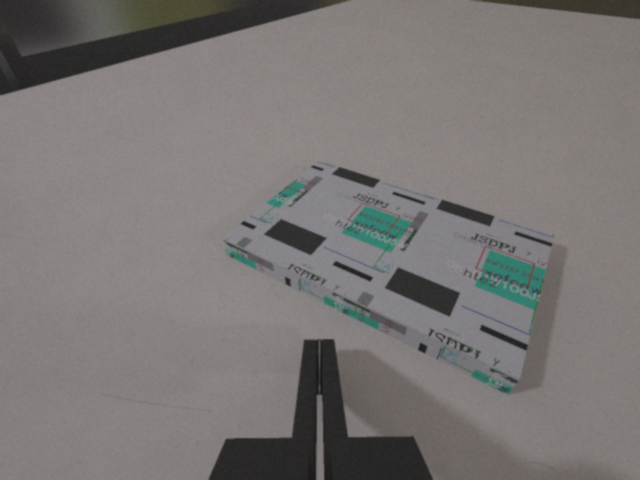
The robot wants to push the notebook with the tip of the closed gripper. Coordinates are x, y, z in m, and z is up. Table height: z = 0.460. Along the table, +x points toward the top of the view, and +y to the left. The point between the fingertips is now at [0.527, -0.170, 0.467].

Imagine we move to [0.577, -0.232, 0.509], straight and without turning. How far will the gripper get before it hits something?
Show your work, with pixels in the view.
Path of the gripper's tip: [319, 357] to [472, 190]
Height above the table: 0.007 m to 0.049 m
Nothing is in the way.
Answer: All the way
